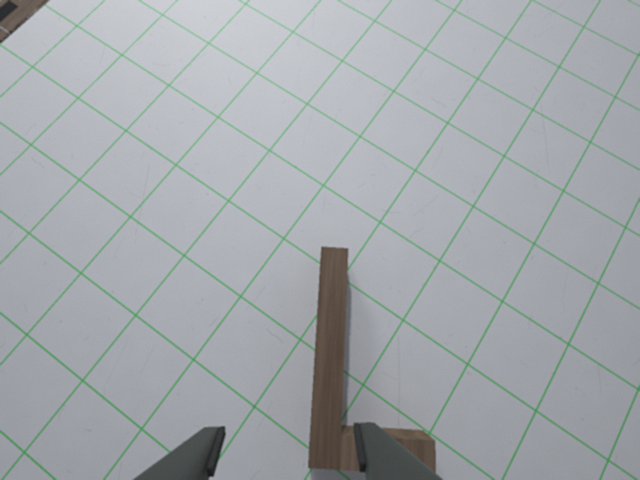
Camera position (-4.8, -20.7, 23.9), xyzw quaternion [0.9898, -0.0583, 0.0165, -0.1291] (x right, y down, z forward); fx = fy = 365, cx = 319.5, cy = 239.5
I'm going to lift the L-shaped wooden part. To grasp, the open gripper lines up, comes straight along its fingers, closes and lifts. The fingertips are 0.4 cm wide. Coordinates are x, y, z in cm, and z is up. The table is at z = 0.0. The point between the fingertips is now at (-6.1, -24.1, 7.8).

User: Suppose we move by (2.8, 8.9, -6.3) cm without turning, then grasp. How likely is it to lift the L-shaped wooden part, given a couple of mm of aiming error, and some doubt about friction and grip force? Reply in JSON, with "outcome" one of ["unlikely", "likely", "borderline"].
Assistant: {"outcome": "borderline"}

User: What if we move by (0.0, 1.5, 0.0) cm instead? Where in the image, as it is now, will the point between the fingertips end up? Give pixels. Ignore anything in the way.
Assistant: (286, 388)

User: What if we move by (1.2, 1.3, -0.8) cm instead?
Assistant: (314, 387)

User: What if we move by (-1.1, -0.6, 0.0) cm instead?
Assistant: (264, 448)
